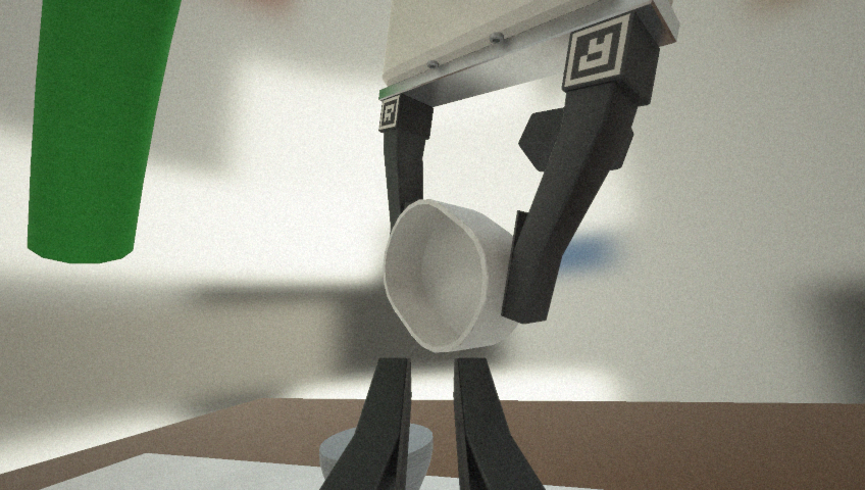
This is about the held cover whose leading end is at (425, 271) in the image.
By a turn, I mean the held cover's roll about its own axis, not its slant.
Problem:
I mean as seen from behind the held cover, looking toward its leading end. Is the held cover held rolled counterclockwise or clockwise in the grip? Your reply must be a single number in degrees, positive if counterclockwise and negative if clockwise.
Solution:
22.7

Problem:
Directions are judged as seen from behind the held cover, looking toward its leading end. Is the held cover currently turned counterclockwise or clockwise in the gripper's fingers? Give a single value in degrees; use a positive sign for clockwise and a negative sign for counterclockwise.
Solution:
-22.7

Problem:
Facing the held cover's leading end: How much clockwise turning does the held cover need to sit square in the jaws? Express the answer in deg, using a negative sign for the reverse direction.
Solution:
-22.7
